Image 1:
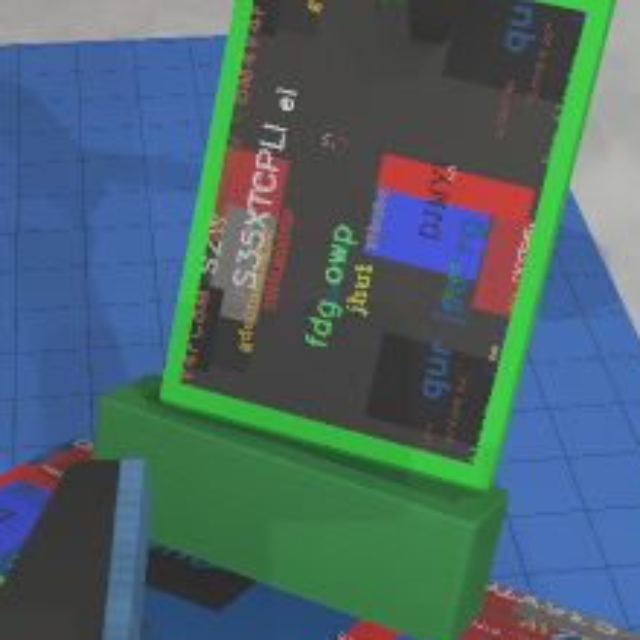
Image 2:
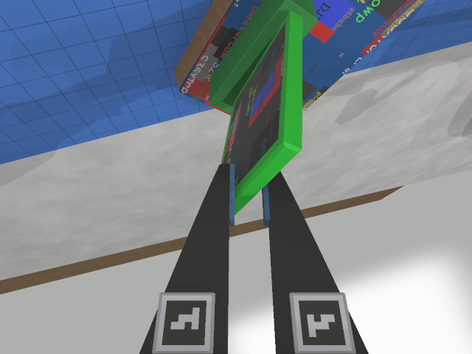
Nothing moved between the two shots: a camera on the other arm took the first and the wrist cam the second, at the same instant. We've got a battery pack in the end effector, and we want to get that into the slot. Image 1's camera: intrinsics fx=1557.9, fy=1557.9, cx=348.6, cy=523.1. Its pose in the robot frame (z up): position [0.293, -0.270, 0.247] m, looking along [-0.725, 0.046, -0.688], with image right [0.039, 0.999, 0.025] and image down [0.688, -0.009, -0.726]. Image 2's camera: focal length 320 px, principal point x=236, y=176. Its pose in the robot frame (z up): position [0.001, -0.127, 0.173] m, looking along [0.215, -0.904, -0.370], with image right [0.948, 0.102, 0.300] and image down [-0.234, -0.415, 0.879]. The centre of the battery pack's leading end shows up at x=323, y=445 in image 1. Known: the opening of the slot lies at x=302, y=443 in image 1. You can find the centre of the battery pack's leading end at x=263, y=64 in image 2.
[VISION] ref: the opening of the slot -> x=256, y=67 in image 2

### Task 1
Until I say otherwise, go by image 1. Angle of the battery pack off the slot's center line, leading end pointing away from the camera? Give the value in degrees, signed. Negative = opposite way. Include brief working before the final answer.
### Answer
If it were straight, the battery pack would be seen about 68° from end-on
It's seen about 77° from end-on
Its rear end leans 77 - 68 = 9° away from the camera, so its leading end points towards the camera
Answer: -9

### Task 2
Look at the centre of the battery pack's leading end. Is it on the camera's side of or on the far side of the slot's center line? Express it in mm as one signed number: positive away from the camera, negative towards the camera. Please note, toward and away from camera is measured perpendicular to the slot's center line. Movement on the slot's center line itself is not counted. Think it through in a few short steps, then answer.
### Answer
Image 1: leading end at x=323, y=445, slot at x=302, y=443
Image 2: leading end at x=263, y=64, slot at x=256, y=67
Let g be the gap along the axis, d the offset away from image 1's camera, and s the offset to the right in image 1
s ≈ 4.1 mm
In image 1 it looks 0.2 mm out along the axis: 0.93 g + 0.37 d = 0.2
In image 2 it looks 4.1 mm across the axis (right is positive): -0.96 d + 0.3 s = 4.1
Solving: g = 1.4 mm, d = -3.0 mm
Answer: -3.0

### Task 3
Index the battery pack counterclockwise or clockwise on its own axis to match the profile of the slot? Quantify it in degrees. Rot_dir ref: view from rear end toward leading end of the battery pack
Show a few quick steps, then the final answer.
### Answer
Across its leading end, its midline runs from x=170, y=402 to x=482, y=490
Matched to the slot, that would run from x=178, y=400 to x=478, y=494
So it's rolled about 7° counterclockwise
Answer: clockwise, 7°

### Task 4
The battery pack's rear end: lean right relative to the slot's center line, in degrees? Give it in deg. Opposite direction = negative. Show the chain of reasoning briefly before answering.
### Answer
Leading end at x=323, y=445
50 mm back along its center line: x=381, y=181
If it were straight, that would be at x=371, y=185
The difference has a component of 10.0 px right
At about 5.63 px/mm, that's 10.0 / 5.63 = 1.8 mm
Its rear end leans asin(1.8 / 50) = 2° that way, so its leading end points left
Answer: 2

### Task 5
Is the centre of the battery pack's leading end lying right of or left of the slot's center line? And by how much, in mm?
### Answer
right, 4.1 mm

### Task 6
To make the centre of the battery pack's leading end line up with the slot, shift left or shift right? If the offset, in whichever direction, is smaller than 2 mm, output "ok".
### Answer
left

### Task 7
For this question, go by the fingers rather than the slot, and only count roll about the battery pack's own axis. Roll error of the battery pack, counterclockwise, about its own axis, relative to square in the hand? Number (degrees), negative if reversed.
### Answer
-26

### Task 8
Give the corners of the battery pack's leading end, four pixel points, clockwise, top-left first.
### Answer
x=165, y=404, x=174, y=400, x=485, y=488, x=480, y=493

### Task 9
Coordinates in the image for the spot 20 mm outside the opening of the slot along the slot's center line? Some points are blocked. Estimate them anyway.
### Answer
x=319, y=344

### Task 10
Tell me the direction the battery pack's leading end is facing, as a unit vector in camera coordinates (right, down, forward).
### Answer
[-0.22, 0.94, 0.28]

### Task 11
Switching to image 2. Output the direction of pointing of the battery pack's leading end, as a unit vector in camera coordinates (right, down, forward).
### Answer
[0.13, -0.78, 0.61]

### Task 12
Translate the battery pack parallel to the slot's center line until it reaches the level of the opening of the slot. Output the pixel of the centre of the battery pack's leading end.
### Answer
x=263, y=62

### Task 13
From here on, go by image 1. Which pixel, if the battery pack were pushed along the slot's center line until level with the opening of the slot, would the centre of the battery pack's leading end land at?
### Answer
x=322, y=452

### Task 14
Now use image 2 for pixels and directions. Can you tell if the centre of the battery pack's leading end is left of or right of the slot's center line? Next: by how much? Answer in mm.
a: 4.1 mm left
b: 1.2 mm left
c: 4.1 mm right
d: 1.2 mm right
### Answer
c

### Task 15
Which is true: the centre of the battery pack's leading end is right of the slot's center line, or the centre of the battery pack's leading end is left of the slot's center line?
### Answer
right
